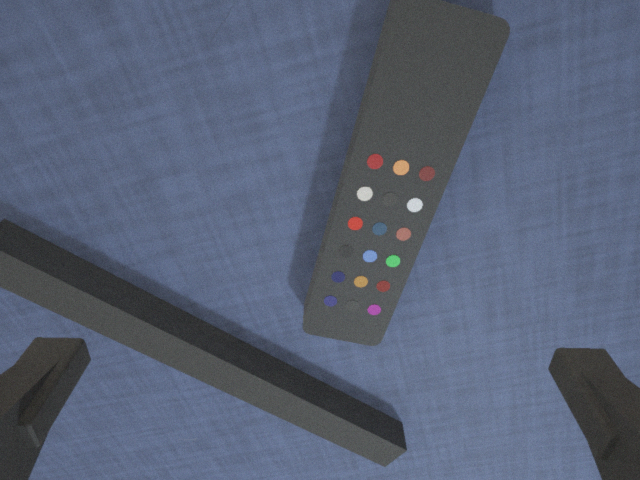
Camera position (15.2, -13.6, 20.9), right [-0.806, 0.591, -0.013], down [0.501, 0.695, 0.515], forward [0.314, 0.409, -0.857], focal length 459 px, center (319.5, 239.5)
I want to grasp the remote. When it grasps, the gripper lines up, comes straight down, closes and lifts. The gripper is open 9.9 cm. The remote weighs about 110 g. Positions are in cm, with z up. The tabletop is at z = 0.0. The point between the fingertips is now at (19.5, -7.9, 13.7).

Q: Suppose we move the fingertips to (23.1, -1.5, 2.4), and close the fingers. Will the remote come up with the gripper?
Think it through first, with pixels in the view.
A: Open fingertips: (241, 294) and (436, 298)
Their height above the table: 2.4 cm
Way in: clear.
Between the pads: nothing. They close 0.5 cm short of it.
Answer: No

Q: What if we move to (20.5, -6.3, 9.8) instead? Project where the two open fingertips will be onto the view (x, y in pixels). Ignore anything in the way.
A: (164, 301) and (484, 308)
